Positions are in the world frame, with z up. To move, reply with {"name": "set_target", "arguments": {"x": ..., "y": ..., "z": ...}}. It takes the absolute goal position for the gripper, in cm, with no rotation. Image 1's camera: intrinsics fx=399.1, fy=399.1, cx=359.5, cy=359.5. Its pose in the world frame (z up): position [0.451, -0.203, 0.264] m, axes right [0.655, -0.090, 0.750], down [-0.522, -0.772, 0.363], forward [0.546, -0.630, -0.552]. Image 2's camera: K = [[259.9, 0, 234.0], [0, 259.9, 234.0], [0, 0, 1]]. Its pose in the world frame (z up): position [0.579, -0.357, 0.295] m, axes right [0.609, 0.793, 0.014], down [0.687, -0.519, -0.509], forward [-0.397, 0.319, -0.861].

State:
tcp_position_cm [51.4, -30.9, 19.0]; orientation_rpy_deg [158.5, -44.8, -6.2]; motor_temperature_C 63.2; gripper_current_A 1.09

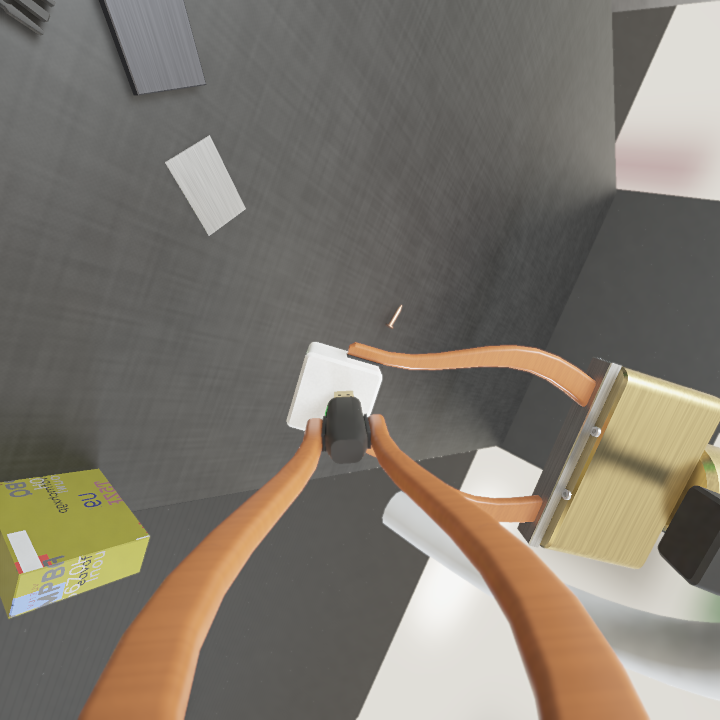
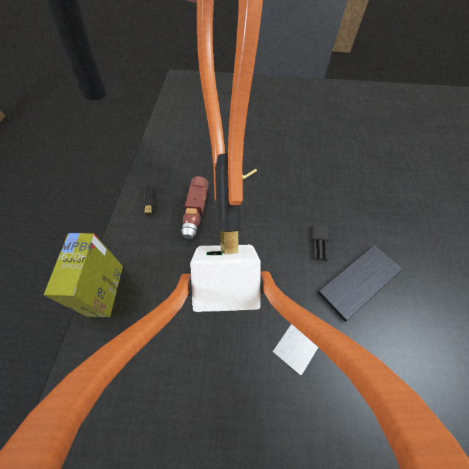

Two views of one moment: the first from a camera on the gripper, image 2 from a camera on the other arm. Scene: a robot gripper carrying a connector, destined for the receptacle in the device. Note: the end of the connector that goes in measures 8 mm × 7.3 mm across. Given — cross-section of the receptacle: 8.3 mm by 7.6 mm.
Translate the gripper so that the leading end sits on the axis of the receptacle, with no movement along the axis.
{"name": "set_target", "arguments": {"x": 50.9, "y": -31.5, "z": 18.9}}
